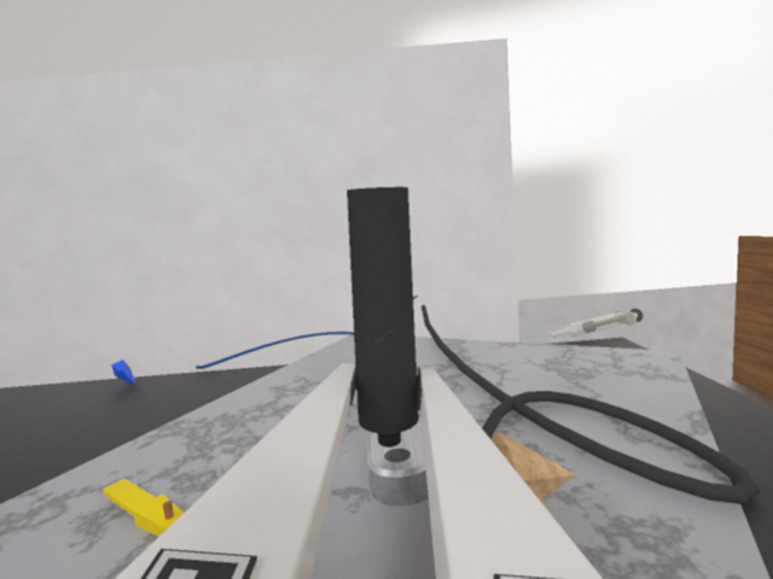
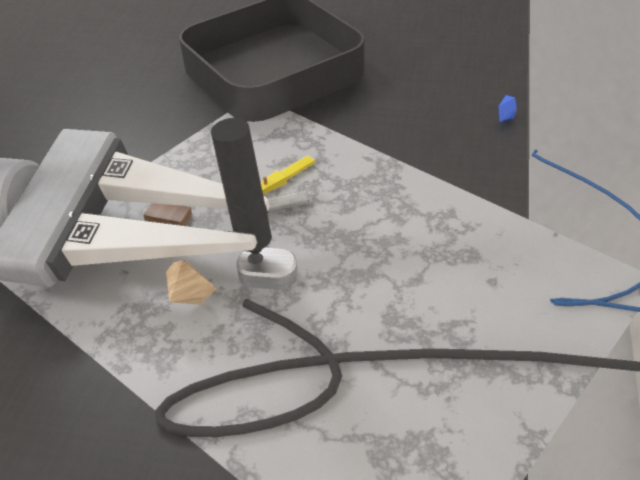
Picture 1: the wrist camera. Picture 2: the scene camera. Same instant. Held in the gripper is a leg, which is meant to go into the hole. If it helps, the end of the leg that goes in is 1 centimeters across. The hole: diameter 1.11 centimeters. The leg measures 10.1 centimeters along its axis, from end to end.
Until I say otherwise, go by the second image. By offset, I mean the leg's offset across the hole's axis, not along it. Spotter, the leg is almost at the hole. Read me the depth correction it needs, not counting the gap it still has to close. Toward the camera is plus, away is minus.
+2.5 mm
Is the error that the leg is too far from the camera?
Yes
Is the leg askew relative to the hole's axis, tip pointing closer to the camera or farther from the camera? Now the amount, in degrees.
1° farther
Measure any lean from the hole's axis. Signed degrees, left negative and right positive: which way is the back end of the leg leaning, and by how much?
-3°
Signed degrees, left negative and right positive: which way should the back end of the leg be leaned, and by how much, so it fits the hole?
+3°
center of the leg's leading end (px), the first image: [389, 441]
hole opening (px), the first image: [397, 455]
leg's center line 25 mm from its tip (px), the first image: [386, 384]
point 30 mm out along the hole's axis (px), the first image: [391, 385]
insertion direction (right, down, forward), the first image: [0.08, 0.99, 0.15]
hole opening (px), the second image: [255, 258]
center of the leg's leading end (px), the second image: [255, 249]
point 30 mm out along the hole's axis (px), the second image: [250, 226]
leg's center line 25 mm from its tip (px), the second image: [250, 222]
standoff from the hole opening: 6.2 mm
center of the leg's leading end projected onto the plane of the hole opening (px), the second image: [256, 255]
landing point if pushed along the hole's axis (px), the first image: [390, 455]
